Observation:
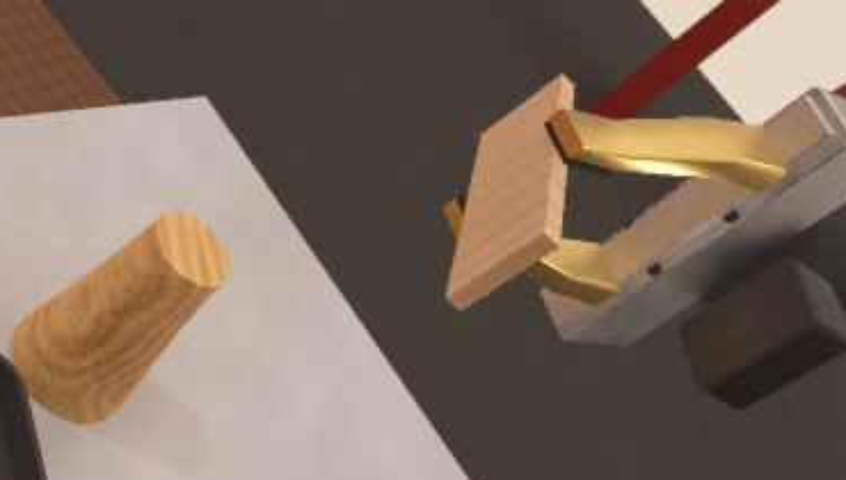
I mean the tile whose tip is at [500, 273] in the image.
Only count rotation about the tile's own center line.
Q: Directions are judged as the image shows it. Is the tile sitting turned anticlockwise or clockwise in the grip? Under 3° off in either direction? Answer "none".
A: Clockwise

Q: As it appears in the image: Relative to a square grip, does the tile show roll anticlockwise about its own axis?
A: No

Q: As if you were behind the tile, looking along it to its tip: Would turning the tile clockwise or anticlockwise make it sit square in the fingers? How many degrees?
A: Clockwise, 4°
